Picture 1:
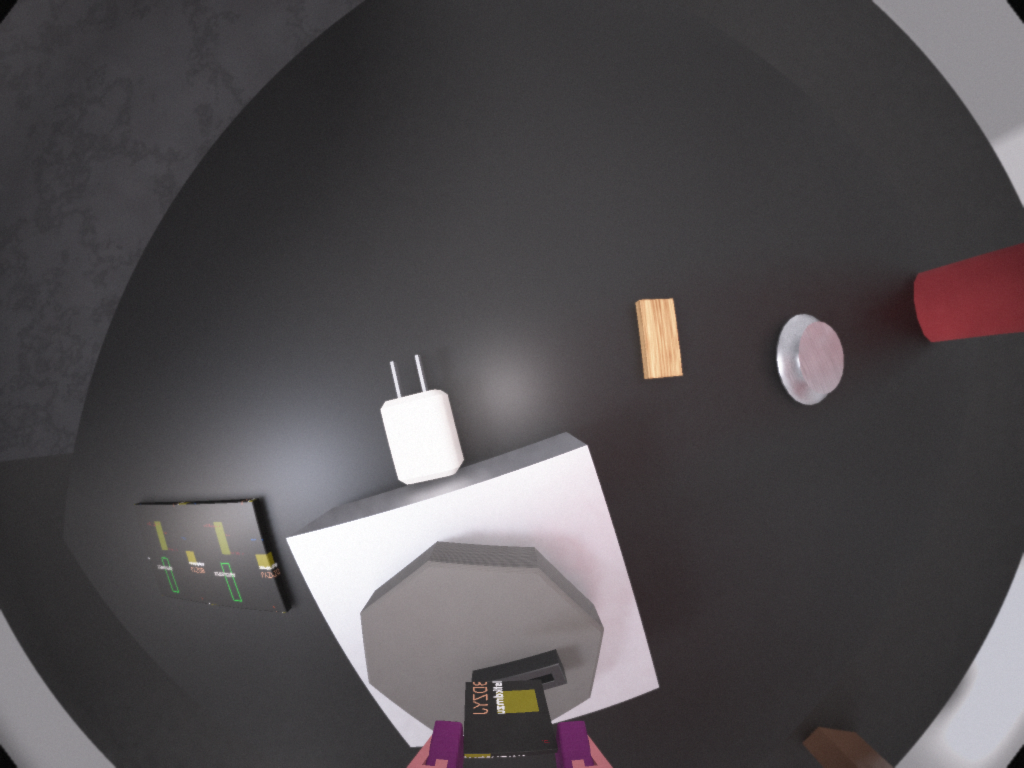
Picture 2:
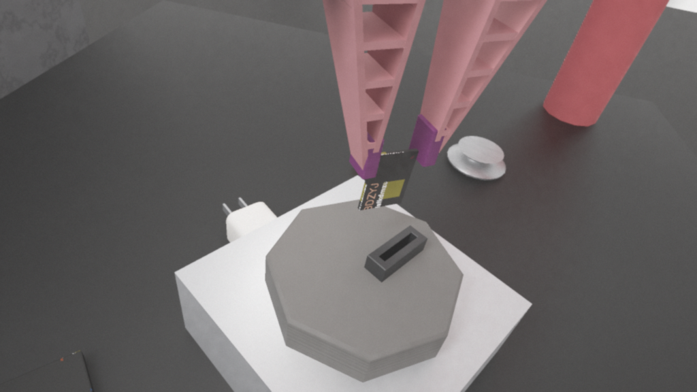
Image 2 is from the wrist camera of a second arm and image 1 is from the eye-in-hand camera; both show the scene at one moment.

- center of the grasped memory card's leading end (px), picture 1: (503, 683)
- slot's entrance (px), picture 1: (519, 686)
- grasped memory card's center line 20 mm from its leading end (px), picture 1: (507, 724)
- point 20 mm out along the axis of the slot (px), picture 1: (521, 723)
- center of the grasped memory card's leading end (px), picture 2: (379, 205)
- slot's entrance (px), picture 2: (398, 246)
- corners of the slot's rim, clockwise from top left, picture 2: (378, 256), (411, 232), (417, 236), (384, 261)
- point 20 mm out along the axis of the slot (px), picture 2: (408, 217)
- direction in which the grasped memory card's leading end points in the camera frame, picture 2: [-0.19, 0.77, 0.61]
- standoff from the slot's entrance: 15.1 mm
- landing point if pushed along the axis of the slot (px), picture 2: (374, 226)
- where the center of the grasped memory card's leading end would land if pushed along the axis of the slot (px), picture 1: (503, 656)

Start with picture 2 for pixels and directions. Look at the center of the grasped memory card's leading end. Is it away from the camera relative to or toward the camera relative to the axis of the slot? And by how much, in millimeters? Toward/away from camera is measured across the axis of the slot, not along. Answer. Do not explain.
8.0 mm away

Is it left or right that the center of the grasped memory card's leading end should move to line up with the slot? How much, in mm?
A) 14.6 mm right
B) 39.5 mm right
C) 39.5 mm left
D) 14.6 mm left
A

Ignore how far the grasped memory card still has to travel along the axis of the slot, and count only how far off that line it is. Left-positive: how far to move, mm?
-14.6 mm

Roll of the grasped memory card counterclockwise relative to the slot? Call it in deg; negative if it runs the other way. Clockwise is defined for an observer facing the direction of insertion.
-19

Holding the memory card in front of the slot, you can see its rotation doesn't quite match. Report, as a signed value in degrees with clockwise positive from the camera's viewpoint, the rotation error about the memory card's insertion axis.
+19 degrees

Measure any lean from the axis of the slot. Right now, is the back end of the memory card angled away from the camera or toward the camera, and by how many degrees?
Away from the camera, 4 degrees

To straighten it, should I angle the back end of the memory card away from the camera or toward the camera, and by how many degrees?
Toward the camera, 4 degrees
